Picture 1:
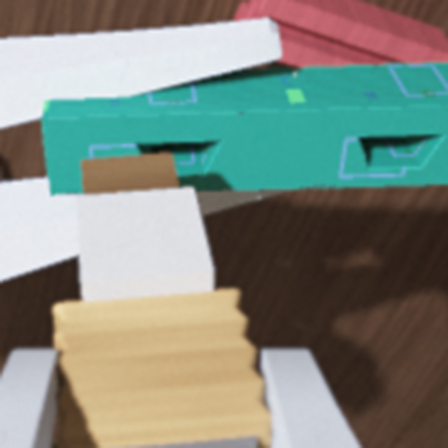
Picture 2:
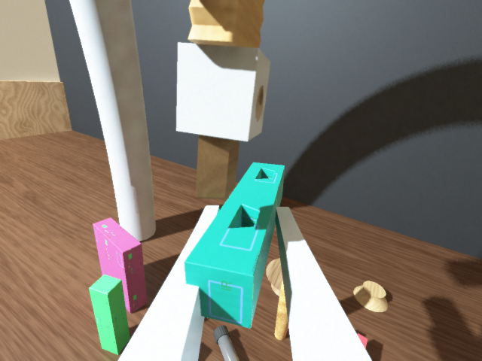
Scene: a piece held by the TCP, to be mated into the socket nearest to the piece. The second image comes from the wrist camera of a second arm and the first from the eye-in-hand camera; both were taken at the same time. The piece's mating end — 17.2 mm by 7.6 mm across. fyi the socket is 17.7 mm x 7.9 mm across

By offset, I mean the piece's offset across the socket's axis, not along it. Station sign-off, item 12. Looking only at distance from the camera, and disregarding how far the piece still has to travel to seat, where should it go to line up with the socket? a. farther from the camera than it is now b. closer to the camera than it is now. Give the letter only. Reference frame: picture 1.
a
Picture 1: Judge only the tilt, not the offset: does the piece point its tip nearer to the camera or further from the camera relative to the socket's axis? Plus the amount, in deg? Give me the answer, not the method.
nearer, 4°
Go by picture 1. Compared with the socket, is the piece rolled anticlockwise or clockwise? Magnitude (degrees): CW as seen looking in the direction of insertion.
0°
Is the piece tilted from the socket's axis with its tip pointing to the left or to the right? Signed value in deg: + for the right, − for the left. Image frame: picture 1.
-4
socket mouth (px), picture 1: [178, 159]
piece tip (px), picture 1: [126, 171]
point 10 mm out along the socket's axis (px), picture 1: [181, 186]
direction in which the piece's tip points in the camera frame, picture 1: [-0.08, -0.65, 0.76]
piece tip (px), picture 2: [218, 191]
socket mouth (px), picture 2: [246, 216]
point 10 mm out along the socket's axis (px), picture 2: [247, 191]
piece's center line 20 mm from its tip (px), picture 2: [223, 125]
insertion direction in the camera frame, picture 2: [-0.02, 0.92, 0.38]
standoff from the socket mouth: 14.2 mm
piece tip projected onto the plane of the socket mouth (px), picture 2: [219, 229]
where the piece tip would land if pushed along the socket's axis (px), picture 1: [126, 133]
